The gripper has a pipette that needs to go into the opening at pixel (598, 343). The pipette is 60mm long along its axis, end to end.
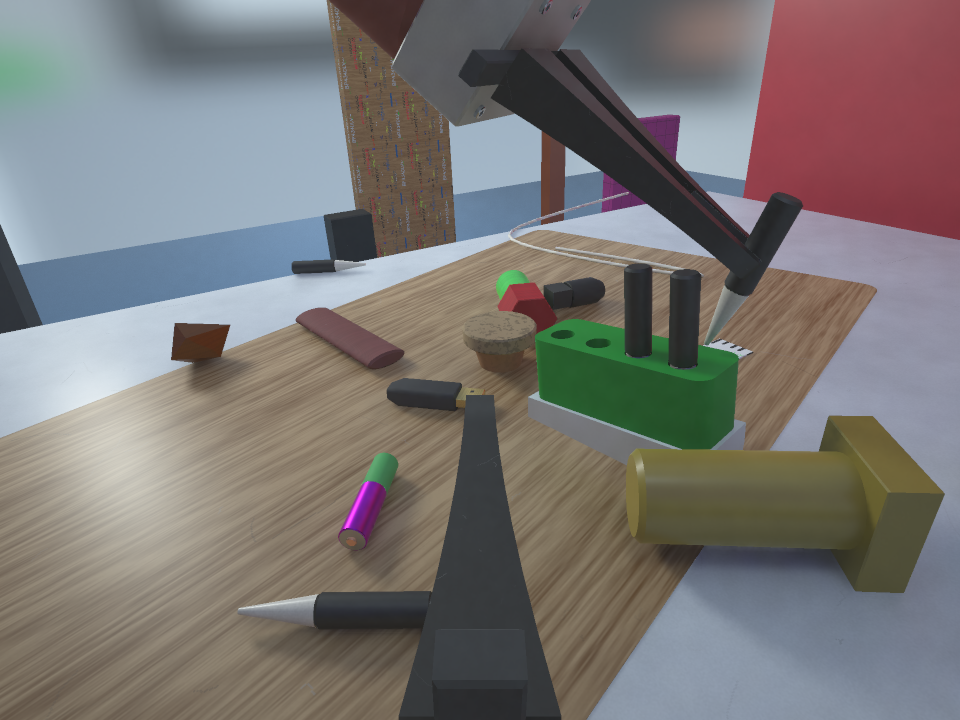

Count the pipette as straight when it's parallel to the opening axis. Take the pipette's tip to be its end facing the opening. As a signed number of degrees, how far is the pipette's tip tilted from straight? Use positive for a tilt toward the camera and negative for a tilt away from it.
-6°
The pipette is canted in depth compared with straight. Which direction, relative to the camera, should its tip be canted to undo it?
Toward the camera
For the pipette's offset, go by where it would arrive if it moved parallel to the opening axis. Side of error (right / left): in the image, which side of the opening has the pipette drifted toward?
Right
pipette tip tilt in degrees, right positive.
-22
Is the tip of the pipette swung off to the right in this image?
No.
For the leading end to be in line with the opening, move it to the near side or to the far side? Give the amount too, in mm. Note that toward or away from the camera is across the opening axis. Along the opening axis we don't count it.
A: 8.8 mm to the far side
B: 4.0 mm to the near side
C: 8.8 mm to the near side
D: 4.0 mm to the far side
A
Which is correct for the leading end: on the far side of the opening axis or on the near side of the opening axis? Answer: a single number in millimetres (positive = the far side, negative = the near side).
-8.8
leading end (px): (706, 344)
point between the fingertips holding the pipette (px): (753, 263)
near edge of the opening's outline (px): (597, 348)
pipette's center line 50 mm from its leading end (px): (773, 224)
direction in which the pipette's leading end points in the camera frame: [-0.24, 0.79, 0.56]
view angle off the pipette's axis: 66°
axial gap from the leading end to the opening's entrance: 3.3 mm
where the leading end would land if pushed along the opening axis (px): (705, 351)
